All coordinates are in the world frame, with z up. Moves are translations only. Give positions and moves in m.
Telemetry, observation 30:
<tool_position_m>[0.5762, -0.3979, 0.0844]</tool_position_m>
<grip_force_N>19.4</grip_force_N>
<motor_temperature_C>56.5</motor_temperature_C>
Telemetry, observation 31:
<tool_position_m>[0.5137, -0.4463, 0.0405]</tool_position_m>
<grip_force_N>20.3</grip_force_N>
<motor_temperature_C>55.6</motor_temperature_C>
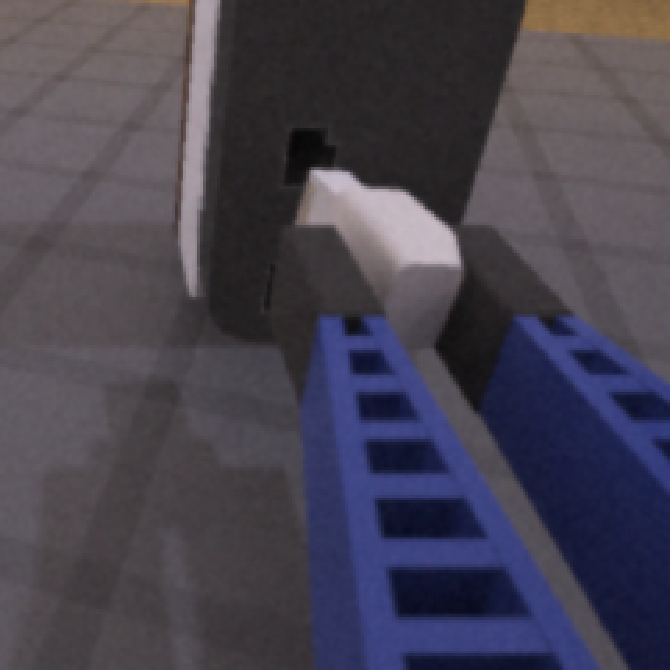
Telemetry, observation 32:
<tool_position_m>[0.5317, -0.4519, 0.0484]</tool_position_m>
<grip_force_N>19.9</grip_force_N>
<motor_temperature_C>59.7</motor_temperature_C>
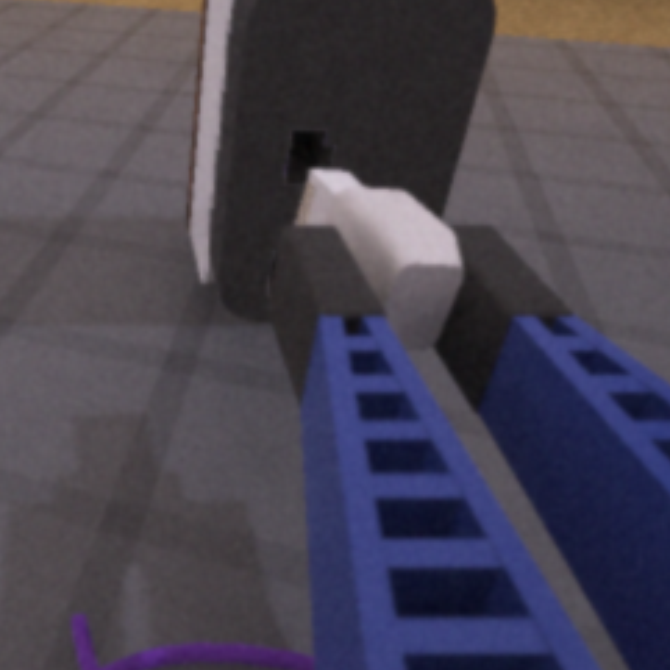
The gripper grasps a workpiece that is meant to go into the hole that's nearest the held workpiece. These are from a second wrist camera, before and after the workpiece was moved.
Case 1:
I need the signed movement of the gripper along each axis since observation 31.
[0.0180, -0.0056, 0.0079]
